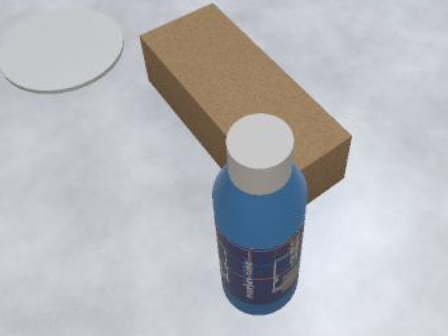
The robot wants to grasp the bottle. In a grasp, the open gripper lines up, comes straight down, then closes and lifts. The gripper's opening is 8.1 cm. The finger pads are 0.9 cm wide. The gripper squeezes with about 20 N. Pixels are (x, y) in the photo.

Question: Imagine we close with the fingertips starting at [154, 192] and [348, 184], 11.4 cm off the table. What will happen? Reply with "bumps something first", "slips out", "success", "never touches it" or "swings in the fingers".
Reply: success
